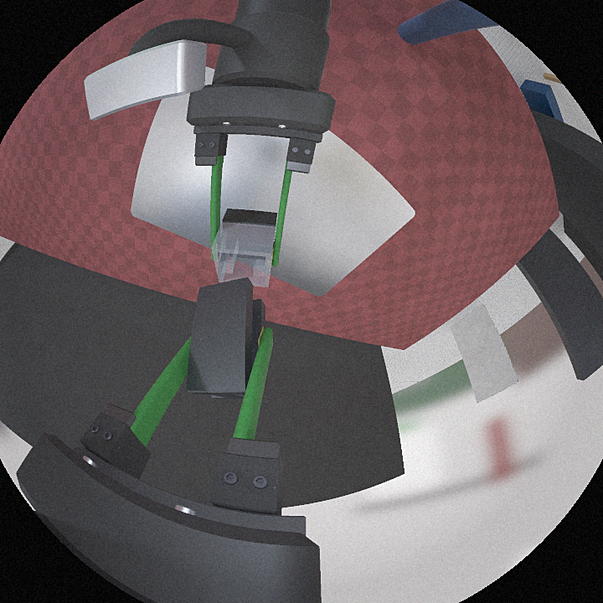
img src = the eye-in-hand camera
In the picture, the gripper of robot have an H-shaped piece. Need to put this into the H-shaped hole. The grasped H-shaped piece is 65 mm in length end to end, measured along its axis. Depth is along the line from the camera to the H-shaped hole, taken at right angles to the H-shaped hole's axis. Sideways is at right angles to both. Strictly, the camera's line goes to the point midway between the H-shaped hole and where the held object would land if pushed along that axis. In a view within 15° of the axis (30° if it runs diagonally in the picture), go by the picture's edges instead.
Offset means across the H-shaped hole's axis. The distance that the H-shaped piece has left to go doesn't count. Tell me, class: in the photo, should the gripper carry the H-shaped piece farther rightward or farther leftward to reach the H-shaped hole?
It should carry it farther rightward.
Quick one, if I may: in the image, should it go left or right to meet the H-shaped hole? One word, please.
right
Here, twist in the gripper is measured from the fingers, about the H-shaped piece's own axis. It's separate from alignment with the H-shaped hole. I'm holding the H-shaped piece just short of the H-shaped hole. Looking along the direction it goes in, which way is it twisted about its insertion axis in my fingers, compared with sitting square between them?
Counterclockwise
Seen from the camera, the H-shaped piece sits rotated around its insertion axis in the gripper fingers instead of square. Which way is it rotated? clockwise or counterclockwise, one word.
counterclockwise
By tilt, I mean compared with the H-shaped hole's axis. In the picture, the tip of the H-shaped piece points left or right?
left
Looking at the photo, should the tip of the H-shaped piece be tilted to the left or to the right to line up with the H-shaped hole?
To the right.
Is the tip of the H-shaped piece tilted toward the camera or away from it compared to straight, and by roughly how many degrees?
Away from the camera, 3.1°
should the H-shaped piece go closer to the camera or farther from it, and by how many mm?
farther from the camera, 10.3 mm
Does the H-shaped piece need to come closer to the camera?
No.
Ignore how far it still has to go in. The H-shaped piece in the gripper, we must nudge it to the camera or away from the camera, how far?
Away from the camera, 10.3 mm.
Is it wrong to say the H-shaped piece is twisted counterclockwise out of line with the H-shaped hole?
No
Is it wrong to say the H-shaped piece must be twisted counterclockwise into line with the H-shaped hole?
Yes
